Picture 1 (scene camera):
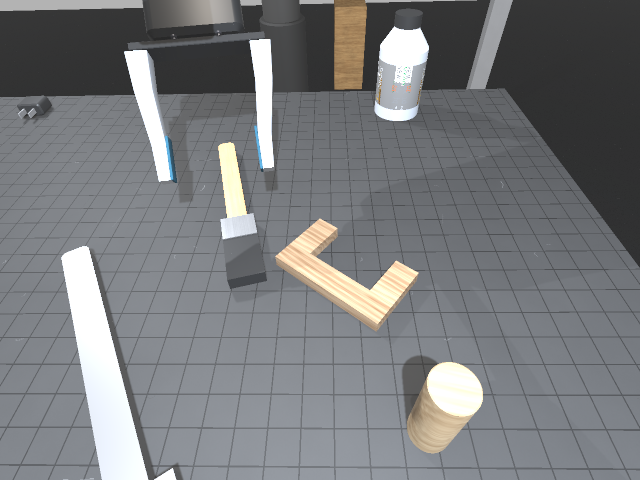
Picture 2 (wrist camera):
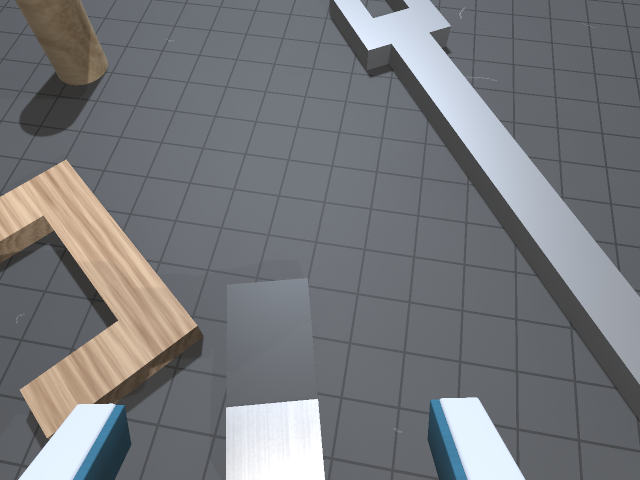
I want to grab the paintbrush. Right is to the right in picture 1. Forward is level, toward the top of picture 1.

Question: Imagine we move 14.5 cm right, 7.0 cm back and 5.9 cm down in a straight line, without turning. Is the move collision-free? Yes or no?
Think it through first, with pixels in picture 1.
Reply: Path of the gripper's tip: (218, 175) to (405, 289)
Height above the table: 6.7 cm to 0.8 cm
After 15.1 cm, a finger hits the U-shaped block at (335, 282).
Answer: No
